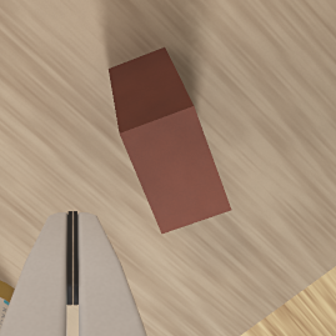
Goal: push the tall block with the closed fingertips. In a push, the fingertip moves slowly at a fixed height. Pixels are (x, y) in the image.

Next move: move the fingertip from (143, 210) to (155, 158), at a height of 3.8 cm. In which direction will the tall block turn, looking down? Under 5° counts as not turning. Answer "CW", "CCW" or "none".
none
